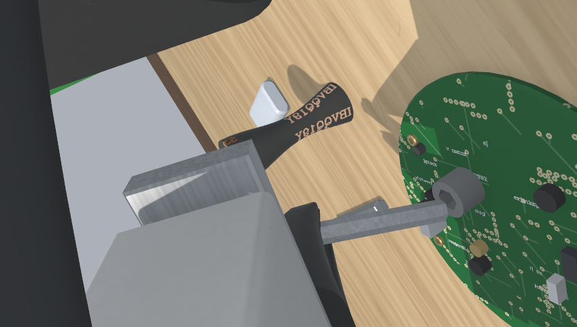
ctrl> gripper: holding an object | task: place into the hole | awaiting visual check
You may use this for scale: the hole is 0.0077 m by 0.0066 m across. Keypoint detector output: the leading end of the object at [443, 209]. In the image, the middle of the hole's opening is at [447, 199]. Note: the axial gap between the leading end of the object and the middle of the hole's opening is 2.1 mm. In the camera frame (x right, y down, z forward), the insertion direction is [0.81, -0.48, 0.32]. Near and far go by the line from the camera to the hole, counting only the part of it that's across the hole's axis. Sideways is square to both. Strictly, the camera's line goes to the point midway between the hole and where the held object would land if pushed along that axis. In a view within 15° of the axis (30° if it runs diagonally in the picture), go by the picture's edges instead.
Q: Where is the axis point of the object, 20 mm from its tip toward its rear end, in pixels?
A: [384, 221]
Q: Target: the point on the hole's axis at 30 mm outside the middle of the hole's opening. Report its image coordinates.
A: [374, 251]
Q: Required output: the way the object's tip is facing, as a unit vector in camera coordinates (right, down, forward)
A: [0.97, -0.16, 0.20]
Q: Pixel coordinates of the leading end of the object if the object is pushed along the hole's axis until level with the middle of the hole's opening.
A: [448, 206]
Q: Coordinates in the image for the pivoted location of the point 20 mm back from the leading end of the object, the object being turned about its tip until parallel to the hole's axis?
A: [396, 243]
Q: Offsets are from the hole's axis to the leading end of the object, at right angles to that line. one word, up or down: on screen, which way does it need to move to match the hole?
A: up
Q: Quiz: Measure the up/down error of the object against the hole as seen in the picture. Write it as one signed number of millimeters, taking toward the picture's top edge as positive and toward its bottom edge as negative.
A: -1.9 mm
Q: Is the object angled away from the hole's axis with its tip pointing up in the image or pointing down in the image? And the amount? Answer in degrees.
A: 22° down
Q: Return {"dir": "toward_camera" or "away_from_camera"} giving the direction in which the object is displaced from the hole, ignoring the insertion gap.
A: {"dir": "away_from_camera"}
